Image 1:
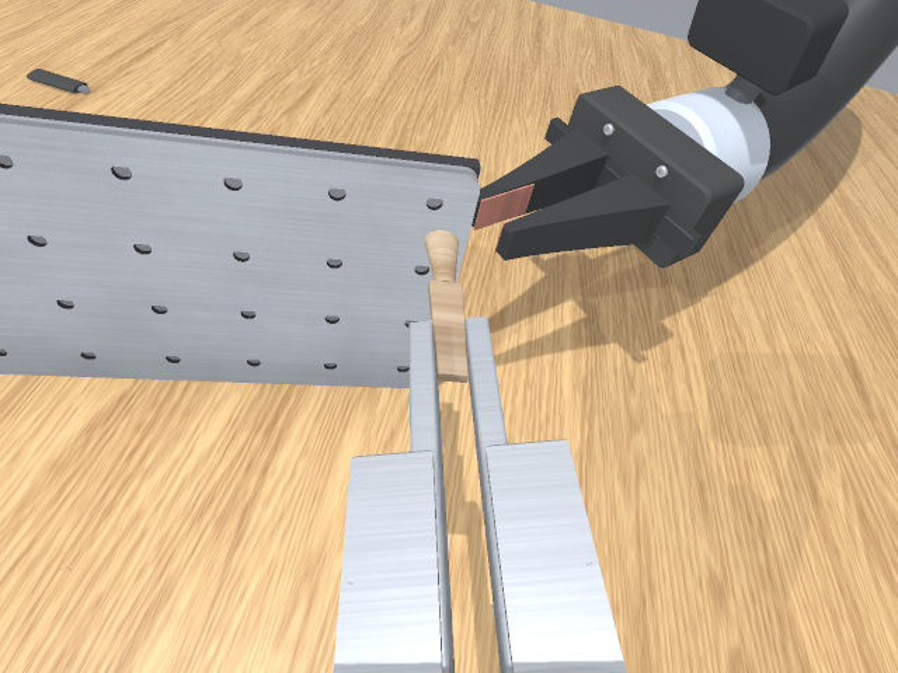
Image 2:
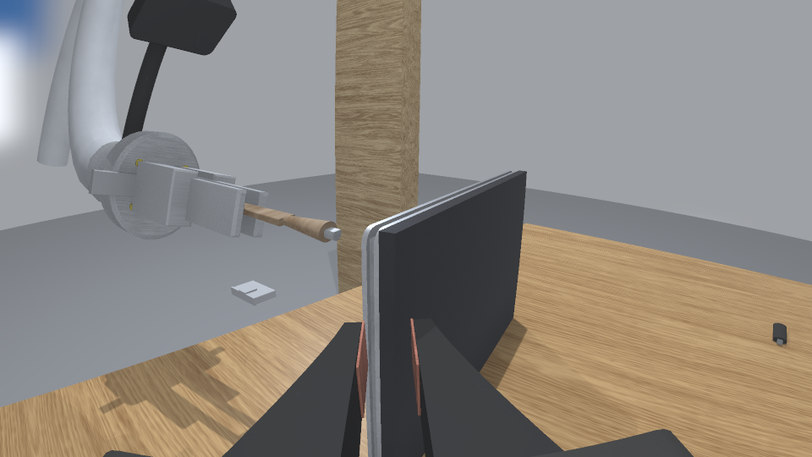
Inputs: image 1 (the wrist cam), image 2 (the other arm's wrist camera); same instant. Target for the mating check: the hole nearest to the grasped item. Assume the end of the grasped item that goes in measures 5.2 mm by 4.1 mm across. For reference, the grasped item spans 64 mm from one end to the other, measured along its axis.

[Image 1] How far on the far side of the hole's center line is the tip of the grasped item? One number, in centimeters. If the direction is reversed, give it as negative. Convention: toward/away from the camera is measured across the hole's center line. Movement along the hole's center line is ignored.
-0.29

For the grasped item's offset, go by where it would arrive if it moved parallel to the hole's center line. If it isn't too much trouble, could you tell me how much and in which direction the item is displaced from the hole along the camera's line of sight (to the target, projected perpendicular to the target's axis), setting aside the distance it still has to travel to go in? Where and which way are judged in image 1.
2.9 mm toward the camera

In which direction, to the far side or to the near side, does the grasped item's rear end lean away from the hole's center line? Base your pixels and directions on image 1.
Near side

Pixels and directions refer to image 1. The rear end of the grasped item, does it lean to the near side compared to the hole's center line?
Yes
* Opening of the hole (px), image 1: (434, 203)
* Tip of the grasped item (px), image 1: (440, 233)
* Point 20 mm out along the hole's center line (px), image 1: (439, 238)
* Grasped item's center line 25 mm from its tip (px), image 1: (444, 280)
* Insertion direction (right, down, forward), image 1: [-0.09, -0.75, 0.66]
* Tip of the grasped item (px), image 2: (337, 234)
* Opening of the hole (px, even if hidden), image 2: (384, 250)
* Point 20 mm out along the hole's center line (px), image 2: (339, 242)
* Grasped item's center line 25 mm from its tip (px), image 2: (291, 221)
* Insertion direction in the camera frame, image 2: [0.89, 0.13, -0.44]
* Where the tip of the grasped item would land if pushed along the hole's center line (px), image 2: (384, 242)
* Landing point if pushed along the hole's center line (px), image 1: (435, 196)

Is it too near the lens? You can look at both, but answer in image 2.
Yes
